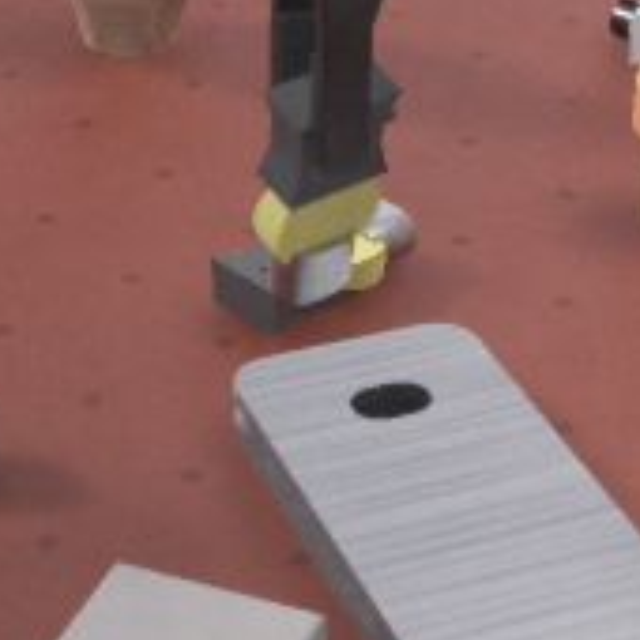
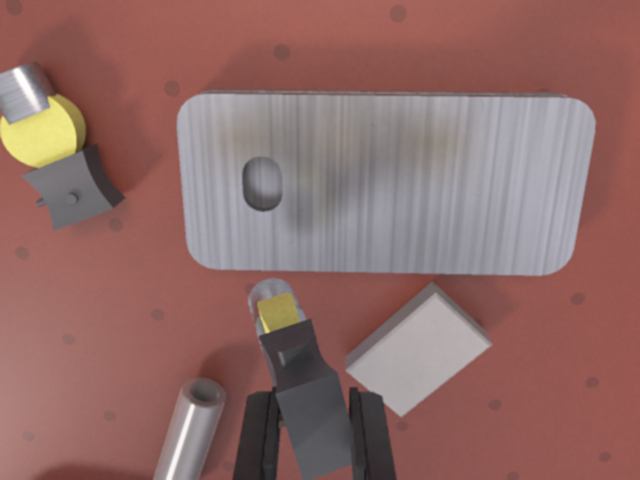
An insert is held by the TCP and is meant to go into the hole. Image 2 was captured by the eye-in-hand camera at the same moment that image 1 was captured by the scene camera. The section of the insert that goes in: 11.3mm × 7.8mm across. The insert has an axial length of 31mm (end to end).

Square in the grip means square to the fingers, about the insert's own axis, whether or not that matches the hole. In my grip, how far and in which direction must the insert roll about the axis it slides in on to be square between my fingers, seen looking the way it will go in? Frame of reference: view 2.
13.0° clockwise
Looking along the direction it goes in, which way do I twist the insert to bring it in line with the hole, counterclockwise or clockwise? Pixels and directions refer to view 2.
Twist it 13.0° clockwise.
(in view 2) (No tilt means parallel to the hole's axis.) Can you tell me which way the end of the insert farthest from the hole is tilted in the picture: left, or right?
Right
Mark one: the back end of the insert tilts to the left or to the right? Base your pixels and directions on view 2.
right
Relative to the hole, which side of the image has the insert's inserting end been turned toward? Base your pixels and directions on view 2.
Left
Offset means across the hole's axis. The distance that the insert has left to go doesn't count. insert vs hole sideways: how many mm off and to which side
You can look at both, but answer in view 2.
9 mm, right
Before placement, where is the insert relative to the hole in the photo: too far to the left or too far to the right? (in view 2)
It's too far to the right.
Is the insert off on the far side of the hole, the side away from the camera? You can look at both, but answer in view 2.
Yes
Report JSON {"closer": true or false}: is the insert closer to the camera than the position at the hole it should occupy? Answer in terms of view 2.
{"closer": false}
